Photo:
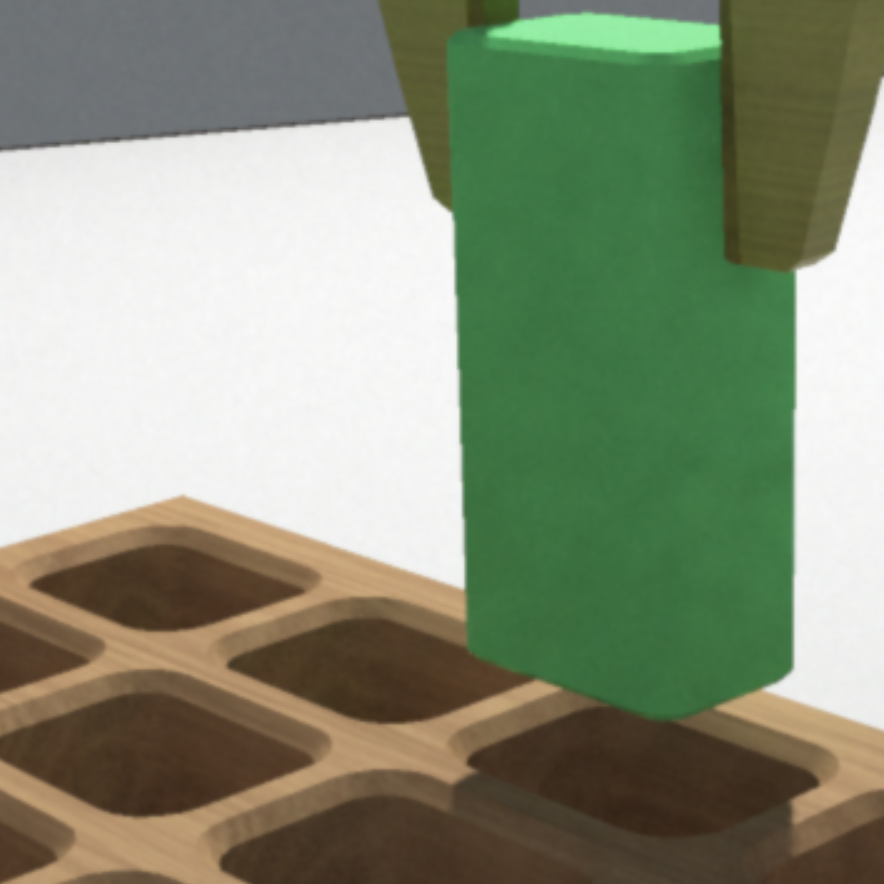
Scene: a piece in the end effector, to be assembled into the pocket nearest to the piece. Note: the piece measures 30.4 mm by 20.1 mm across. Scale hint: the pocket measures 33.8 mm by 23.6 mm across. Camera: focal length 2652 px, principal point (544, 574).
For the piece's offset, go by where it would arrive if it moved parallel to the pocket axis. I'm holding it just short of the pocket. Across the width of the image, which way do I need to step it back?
To the right.
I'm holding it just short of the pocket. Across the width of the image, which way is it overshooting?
To the left.
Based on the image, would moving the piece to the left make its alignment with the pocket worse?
Yes
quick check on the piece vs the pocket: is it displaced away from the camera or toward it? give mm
toward the camera, 1.1 mm
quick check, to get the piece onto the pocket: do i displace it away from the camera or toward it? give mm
away from the camera, 1.1 mm
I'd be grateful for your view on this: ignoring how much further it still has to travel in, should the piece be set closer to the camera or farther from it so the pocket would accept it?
farther
